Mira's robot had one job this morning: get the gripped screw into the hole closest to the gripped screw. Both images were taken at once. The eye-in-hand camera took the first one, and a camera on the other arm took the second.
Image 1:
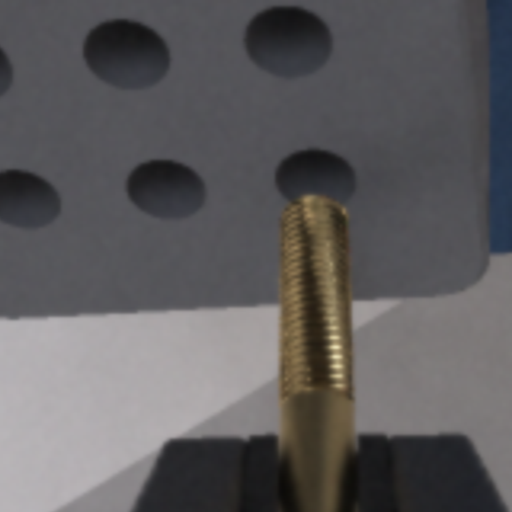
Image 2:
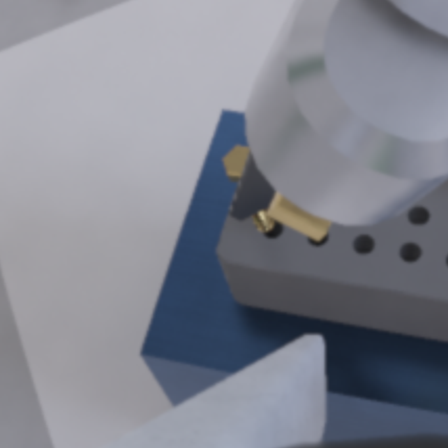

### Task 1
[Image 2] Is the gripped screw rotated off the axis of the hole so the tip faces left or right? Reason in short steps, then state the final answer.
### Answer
Tip at (264, 223)
30 mm back along its center line: (247, 178)
If it were straight, that would be at (250, 171)
The difference has a component of 4.8 px left
At about 3.5 px/mm, that's 4.8 / 3.5 = 1.4 mm
Its rear end leans asin(1.4 / 30) = 3° that way, so its tip points right
Answer: right
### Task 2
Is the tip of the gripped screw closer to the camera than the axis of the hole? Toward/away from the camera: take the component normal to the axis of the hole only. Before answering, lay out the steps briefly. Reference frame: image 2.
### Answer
Image 2: tip at (264, 223), hole at (272, 228)
Image 1: tip at (314, 218), hole at (315, 180)
Let g be the gap along the axis, d the offset away from image 2's camera, and s the offset to the right in image 2
s ≈ -1.9 mm
In image 2 it looks 2.3 mm out along the axis: 0.5 g + 0.86 d = 2.3
In image 1 it looks 0.2 mm across the axis (right is positive): -0.75 d - 0.66 s = 0.2
Solving: g = 2.2 mm, d = 1.4 mm
Answer: no
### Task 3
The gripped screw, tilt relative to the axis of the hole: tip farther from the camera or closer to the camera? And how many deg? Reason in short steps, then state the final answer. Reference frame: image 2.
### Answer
If it were straight, the gripped screw would be seen about 31° from end-on
It's seen about 27° from end-on
Its rear end leans 31 - 27 = 4° closer to the camera, so its tip points farther from the camera
Answer: 4 degrees farther
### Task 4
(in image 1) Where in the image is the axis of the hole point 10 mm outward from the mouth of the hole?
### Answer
(307, 264)
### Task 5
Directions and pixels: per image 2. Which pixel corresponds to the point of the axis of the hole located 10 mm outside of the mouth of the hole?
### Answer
(268, 212)
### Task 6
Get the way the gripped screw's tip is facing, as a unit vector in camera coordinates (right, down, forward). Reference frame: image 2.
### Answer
[0.03, 0.42, 0.91]
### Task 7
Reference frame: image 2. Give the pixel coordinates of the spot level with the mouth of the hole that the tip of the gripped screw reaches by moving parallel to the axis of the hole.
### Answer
(265, 226)
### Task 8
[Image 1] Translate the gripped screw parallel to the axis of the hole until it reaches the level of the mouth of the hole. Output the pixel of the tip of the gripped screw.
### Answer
(316, 201)
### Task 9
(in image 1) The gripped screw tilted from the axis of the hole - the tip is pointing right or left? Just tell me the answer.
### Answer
left
